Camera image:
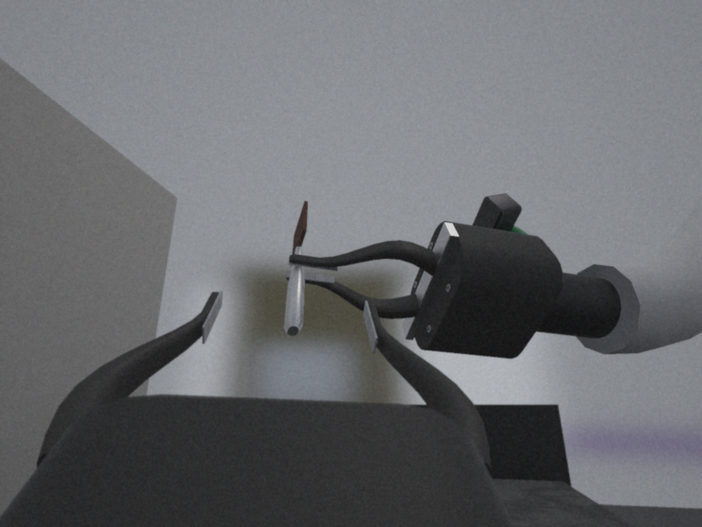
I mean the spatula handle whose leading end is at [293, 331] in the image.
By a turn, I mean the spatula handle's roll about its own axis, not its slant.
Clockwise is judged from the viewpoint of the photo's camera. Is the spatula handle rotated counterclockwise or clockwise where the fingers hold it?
clockwise

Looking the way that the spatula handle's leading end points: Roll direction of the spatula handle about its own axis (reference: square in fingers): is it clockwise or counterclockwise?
counterclockwise
